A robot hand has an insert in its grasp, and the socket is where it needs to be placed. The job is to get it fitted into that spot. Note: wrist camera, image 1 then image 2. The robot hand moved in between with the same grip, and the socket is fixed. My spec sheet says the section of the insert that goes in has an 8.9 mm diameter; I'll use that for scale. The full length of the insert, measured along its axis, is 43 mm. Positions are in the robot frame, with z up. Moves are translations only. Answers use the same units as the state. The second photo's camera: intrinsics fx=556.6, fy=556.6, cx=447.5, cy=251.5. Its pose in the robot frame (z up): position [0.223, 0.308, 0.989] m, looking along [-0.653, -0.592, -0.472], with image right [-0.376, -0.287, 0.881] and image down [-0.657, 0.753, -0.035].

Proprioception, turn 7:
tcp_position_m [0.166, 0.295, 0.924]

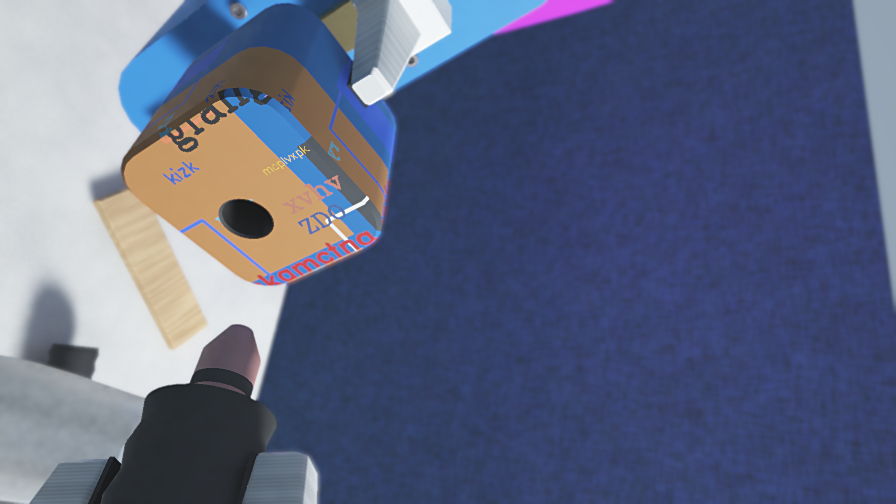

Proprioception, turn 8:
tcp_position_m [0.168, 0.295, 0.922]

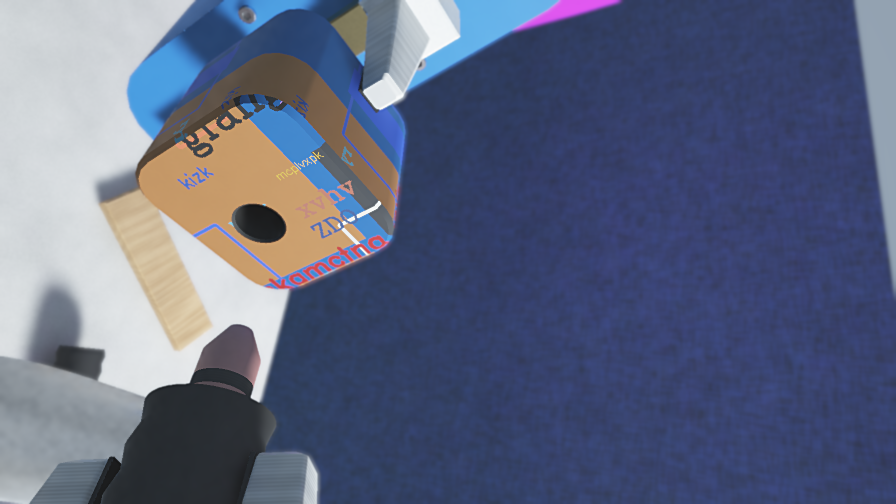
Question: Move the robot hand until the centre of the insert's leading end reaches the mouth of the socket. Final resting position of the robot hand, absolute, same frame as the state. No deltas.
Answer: [0.167, 0.270, 0.908]

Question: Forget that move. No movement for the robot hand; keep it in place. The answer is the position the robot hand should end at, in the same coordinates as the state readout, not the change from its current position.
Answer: [0.168, 0.295, 0.922]
